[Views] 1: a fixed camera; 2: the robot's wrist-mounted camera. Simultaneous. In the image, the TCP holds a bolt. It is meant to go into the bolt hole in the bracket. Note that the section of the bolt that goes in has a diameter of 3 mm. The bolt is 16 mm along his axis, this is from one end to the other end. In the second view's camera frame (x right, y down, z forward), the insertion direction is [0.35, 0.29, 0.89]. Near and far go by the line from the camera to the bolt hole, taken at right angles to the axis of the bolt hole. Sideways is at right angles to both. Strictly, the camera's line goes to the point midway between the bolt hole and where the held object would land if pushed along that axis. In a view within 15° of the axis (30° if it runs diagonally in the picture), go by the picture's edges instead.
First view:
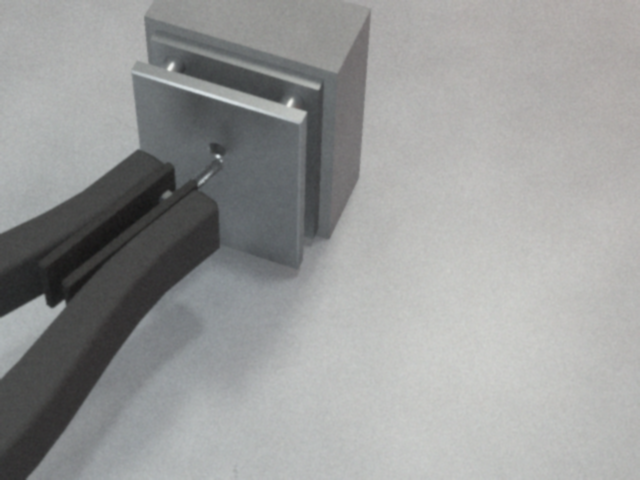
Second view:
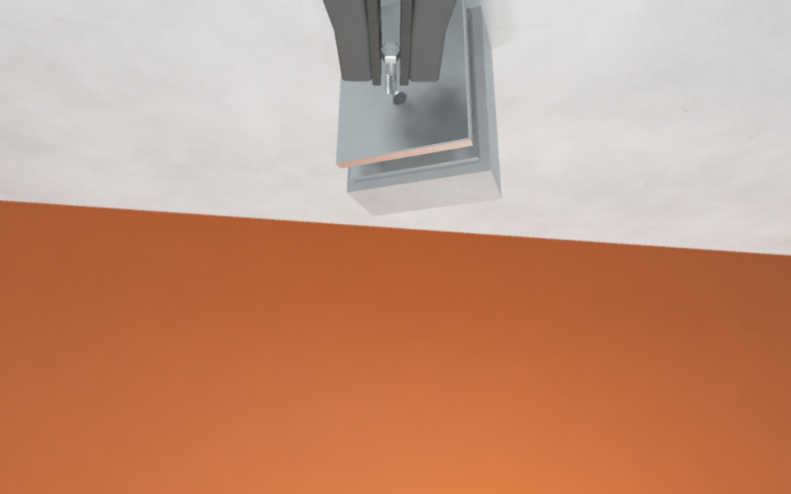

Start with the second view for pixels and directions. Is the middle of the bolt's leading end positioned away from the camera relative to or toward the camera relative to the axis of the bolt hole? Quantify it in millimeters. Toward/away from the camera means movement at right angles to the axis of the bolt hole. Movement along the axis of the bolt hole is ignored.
away, 2 mm
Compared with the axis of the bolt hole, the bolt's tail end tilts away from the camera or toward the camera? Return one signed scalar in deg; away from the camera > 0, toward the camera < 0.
-10
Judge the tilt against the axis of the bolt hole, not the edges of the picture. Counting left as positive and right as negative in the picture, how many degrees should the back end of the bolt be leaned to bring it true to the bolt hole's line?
18°
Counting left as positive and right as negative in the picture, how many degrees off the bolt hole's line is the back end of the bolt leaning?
-18°
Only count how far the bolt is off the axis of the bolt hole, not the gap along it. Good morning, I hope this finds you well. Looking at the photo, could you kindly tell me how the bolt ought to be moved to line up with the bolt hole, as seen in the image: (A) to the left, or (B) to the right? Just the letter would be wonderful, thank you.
B
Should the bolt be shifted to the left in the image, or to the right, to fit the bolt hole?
It should be shifted to the right.
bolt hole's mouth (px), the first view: (217, 150)
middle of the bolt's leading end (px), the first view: (220, 163)
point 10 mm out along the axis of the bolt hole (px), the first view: (198, 183)
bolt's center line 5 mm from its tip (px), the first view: (204, 176)
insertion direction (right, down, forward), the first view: [0.36, -0.74, 0.57]
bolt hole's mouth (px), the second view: (399, 97)
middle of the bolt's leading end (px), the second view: (390, 90)
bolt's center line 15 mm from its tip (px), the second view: (390, 53)
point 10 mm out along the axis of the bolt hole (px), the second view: (386, 75)
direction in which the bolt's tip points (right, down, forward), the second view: [0.00, 0.29, 0.96]
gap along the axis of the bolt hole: 2 mm
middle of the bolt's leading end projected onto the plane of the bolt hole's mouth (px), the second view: (393, 95)
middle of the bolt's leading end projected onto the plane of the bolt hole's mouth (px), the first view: (224, 155)
